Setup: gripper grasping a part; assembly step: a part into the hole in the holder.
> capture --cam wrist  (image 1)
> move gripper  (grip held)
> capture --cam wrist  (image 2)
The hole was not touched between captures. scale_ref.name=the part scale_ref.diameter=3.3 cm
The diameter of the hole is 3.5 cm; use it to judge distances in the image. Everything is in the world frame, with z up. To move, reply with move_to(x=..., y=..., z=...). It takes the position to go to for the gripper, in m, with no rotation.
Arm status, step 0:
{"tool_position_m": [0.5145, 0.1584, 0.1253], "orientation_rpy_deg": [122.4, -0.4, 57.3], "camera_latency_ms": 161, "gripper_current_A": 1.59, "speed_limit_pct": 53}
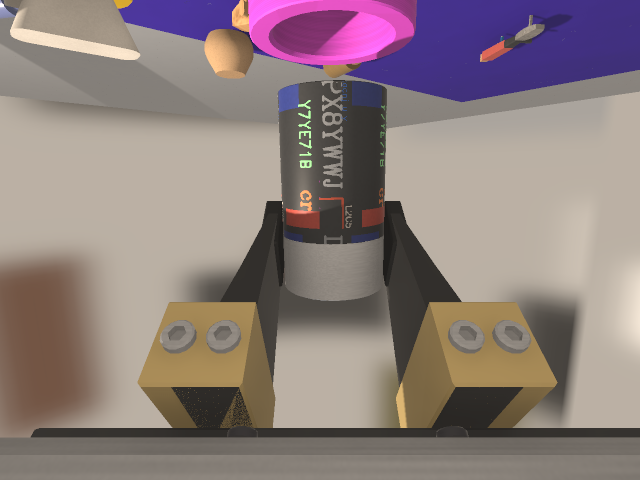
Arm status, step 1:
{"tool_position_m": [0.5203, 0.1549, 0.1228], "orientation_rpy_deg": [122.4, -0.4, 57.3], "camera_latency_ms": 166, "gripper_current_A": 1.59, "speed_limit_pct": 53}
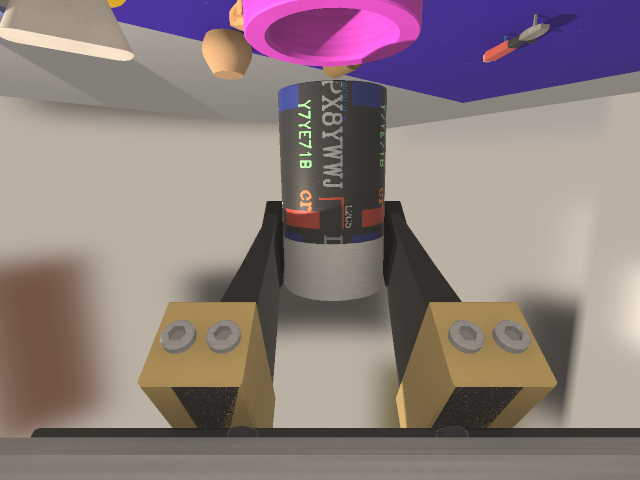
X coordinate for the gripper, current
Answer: 0.5203 m
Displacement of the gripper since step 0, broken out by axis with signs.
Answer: [0.0058, -0.0035, -0.0025]
